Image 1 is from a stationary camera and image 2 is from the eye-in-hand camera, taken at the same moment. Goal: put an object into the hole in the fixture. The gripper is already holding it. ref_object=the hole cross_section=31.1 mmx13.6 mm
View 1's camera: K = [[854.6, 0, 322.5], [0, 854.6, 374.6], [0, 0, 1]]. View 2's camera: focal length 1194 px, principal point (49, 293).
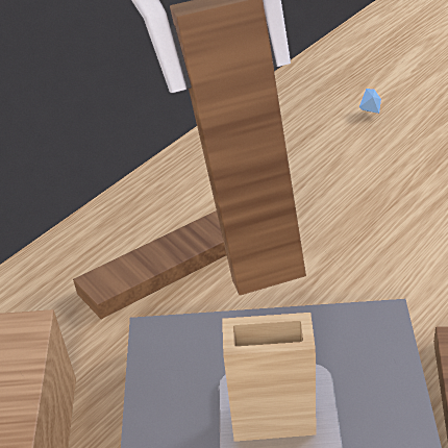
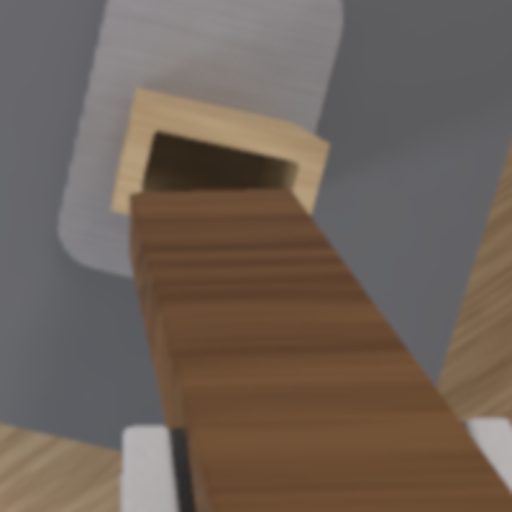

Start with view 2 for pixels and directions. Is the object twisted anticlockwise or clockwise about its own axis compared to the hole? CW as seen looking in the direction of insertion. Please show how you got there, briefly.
Across its tip, its midline runs from (129, 226) to (291, 222)
Matched to the hole, that would run from (131, 208) to (288, 240)
So it's rolled about 13° anticlockwise
Answer: Anticlockwise
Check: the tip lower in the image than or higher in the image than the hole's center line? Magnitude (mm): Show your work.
Tip at (210, 224), hole at (219, 177)
Gap along the axis ≈ 27.9 mm
Pushed straight in, it lands at (202, 203)
Its miss has a component of 26.0 px toward the bottom of the picture
Scale that way ≈ 4.74 px/mm
Offset = 26.0 / 4.74 = 5.5 mm
Answer: 5.5 mm lower
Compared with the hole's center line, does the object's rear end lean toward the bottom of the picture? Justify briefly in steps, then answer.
Tip at (210, 224)
50 mm back along its center line: (255, 324)
If it were straight, that would be at (231, 277)
The difference has a component of 47.2 px toward the bottom of the picture
At about 6.61 px/mm, that's 47.2 / 6.61 = 7.1 mm
Its rear end leans asin(7.1 / 50) = 8° that way, so its tip points toward the top of the picture
Answer: Yes
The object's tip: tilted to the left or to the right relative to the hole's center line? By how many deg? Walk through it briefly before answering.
Tip at (210, 224)
50 mm back along its center line: (255, 324)
If it were straight, that would be at (231, 277)
The difference has a component of 26.1 px to the right
At about 6.83 px/mm, that's 26.1 / 6.83 = 3.8 mm
Its rear end leans asin(3.8 / 50) = 4° that way, so its tip points to the left
Answer: 4° left
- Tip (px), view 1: (269, 277)
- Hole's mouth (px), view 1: (268, 333)
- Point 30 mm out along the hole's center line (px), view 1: (264, 284)
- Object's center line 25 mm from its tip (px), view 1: (259, 228)
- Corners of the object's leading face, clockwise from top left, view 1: (231, 279), (297, 260), (306, 276), (239, 295)
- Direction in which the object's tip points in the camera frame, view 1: [0.12, 0.74, 0.66]
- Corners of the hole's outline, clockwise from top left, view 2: (154, 129), (300, 162), (283, 225), (139, 193)
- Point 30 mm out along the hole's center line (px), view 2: (230, 197)
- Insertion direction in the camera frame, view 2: [0.07, -0.21, 0.97]
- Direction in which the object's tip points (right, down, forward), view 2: [-0.01, -0.35, 0.94]
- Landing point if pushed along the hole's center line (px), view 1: (271, 323)
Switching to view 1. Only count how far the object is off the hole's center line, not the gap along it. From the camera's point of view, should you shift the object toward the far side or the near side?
The near side
